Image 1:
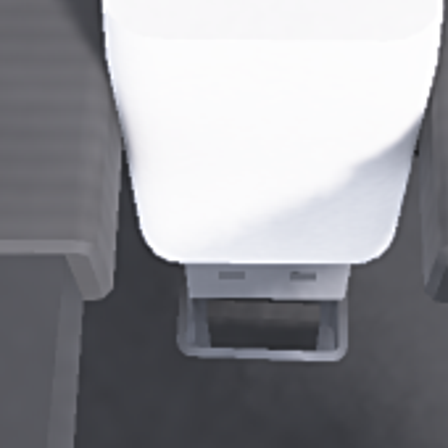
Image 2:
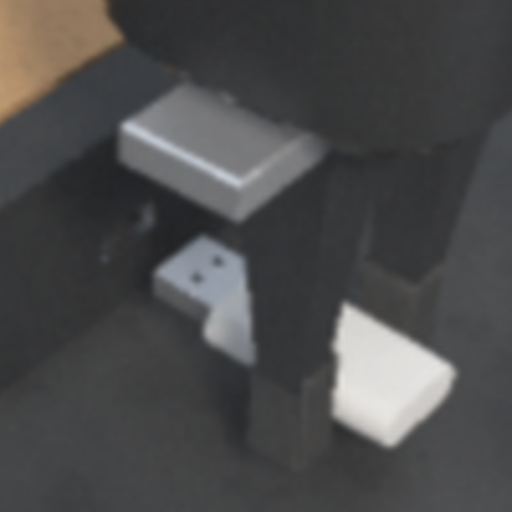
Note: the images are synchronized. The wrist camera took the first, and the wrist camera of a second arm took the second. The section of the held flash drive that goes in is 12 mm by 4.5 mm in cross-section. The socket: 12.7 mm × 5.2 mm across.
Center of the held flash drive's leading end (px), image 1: [267, 270]
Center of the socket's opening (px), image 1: [263, 318]
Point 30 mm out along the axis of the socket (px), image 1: [263, 201]
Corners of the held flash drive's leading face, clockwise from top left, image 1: [191, 242], [344, 243], [345, 300], [188, 298]
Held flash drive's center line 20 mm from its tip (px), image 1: [269, 172]
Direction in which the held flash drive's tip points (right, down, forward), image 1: [-0.02, 0.52, 0.85]
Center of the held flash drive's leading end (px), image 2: [177, 263]
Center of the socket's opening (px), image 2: [128, 230]
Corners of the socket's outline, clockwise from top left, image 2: [103, 235], [155, 199], [153, 225], [102, 261]
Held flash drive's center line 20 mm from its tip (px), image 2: [280, 324]
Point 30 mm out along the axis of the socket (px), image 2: [282, 313]
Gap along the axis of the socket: 0.0101 m
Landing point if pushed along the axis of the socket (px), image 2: [127, 236]
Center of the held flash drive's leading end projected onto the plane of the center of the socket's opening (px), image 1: [267, 304]
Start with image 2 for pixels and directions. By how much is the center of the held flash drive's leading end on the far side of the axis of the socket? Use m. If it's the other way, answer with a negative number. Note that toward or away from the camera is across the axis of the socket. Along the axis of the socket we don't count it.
0.0006
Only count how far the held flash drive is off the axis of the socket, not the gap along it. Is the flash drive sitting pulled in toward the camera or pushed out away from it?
Pushed out away from the camera, 0.6 mm.
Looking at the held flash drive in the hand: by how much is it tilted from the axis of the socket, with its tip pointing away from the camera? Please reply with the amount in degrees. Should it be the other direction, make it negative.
-1
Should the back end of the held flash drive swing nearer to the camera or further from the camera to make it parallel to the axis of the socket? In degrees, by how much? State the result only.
1 degree nearer
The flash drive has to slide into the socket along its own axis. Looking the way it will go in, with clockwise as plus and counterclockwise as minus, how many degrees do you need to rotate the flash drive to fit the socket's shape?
+2°
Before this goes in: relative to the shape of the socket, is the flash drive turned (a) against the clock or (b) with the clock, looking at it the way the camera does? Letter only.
a
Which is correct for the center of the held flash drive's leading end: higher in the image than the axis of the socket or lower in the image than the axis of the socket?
Lower
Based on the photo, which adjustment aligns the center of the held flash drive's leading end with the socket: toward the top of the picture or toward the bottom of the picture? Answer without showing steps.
Up
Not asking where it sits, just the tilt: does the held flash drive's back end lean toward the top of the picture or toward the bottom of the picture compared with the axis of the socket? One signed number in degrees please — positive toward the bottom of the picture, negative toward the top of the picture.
2
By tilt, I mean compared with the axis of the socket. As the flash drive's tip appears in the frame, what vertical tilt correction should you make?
Tip tilted down
